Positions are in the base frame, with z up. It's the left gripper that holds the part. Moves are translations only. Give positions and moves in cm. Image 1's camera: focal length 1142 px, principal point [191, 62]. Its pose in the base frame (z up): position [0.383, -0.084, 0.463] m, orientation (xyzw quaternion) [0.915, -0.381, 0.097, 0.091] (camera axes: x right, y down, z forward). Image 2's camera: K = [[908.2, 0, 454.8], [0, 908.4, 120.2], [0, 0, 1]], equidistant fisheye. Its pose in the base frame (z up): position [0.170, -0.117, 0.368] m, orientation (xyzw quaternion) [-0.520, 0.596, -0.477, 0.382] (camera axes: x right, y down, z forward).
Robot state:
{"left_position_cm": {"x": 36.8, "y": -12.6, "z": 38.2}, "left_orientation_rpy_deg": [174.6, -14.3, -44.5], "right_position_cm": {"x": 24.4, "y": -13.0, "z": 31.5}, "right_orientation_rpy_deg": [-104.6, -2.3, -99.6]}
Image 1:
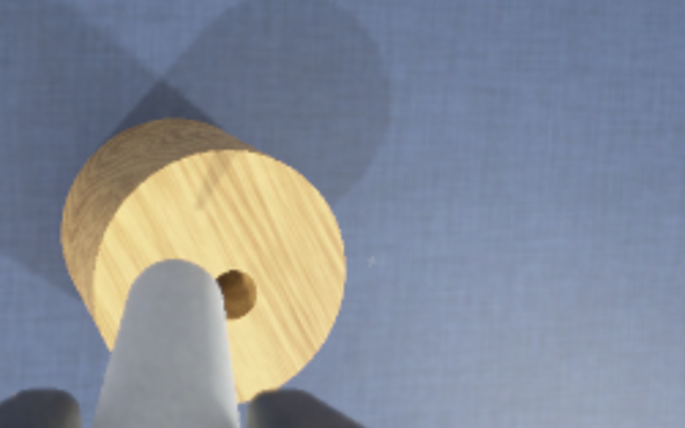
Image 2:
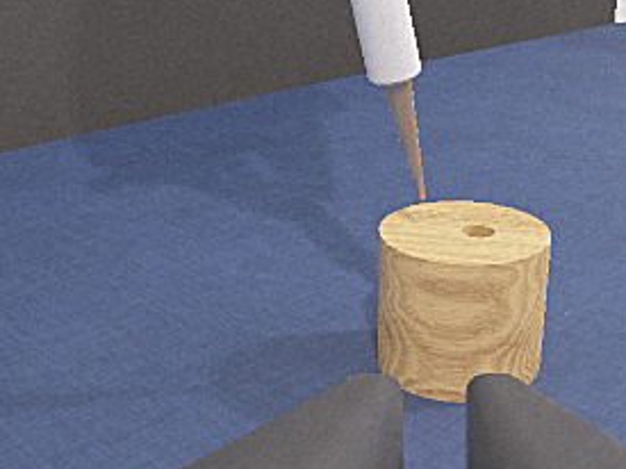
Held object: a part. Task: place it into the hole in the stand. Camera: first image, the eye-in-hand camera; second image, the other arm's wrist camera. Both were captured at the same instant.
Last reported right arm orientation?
[-104.6, -2.3, -99.6]
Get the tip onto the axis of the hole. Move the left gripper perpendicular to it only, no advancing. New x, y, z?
{"x": 37.0, "y": -14.1, "z": 38.2}
